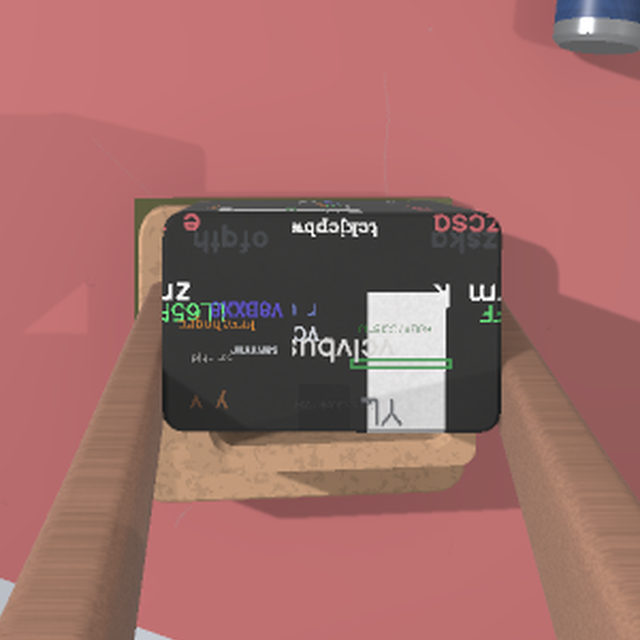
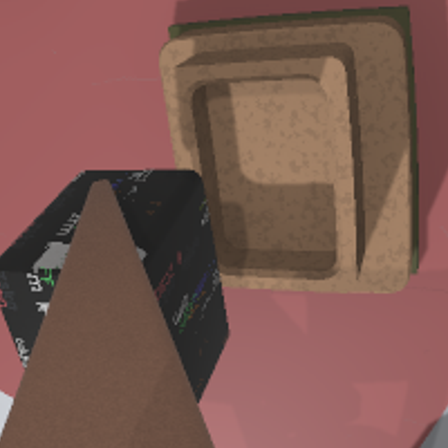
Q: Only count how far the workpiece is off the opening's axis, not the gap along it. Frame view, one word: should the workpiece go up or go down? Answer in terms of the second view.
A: up

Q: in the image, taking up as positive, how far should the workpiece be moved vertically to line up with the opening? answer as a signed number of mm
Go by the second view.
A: +15.9 mm

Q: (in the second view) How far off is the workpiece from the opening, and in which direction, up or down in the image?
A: 15.9 mm down

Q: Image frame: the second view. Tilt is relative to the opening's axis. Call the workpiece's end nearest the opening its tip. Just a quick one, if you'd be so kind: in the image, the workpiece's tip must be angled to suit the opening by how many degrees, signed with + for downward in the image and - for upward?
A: +6.6°

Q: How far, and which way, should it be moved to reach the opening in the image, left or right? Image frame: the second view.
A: 22.8 mm right

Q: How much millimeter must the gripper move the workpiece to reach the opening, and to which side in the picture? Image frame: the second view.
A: 22.8 mm to the right
